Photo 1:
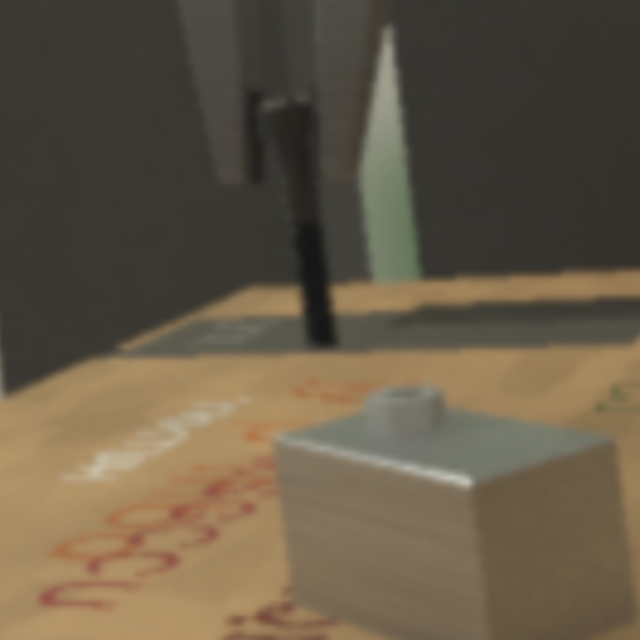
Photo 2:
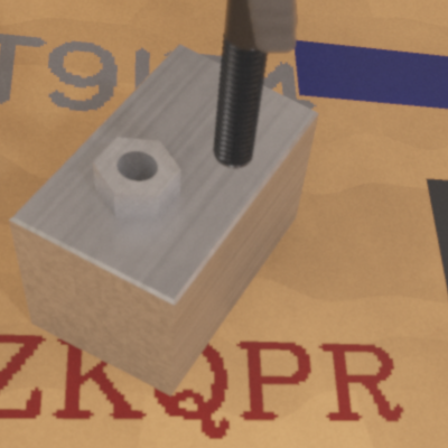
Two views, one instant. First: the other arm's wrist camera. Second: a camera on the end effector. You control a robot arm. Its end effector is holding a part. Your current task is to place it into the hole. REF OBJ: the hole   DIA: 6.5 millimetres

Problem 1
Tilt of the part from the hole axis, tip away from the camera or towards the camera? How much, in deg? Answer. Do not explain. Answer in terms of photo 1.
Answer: 0 deg
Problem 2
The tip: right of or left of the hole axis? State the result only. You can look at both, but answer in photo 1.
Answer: left
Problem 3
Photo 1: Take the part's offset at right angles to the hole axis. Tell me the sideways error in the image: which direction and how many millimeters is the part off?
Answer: Left, 12.3 mm
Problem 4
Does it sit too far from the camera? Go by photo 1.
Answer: No.
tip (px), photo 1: (322, 346)
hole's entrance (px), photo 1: (403, 393)
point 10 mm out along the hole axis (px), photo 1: (396, 334)
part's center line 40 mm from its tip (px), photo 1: (289, 104)
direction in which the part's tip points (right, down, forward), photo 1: [0.14, 0.99, 0.00]
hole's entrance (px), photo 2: (137, 166)
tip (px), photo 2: (232, 154)
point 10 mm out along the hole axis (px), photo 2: (136, 117)
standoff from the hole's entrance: 11.2 mm
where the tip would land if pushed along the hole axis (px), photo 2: (227, 206)
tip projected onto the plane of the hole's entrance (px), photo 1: (331, 415)
